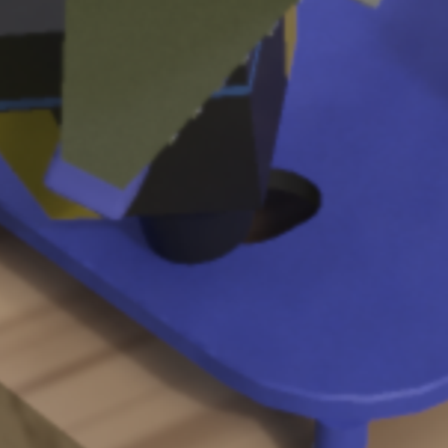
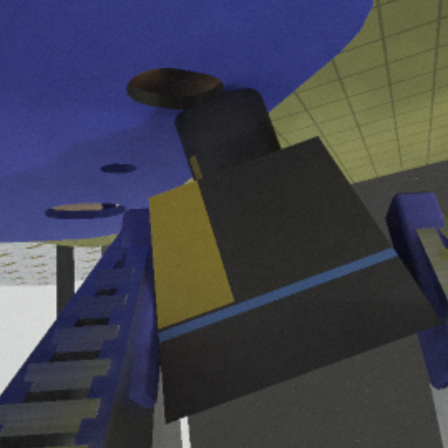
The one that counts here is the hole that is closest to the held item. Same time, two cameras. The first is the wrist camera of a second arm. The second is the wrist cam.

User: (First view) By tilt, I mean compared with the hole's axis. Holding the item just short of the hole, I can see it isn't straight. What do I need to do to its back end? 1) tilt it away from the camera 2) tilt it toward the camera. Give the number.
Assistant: 1
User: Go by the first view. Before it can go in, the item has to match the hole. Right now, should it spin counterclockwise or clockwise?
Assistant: clockwise
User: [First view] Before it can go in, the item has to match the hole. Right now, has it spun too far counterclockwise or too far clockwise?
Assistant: counterclockwise
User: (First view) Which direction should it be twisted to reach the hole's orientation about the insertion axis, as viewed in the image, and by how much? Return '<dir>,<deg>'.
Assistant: clockwise,38
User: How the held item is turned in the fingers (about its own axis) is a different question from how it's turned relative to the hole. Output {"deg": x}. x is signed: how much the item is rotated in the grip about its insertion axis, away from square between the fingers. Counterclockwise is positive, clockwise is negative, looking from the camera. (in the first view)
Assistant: {"deg": 3}
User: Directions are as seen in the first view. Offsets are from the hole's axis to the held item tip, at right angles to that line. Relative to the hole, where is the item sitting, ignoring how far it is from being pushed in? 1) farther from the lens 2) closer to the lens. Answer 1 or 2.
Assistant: 2
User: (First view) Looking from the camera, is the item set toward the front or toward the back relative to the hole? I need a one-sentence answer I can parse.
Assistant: It is set toward the front.
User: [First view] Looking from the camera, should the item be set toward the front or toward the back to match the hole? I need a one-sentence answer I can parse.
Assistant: It should be set toward the back.
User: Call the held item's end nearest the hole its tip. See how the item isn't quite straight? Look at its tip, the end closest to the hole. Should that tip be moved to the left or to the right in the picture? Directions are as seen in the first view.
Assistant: Left
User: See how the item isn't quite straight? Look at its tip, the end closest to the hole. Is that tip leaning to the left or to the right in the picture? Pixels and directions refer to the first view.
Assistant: Right
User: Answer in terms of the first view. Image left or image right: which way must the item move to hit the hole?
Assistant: Image right
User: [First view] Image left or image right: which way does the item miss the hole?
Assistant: Image left
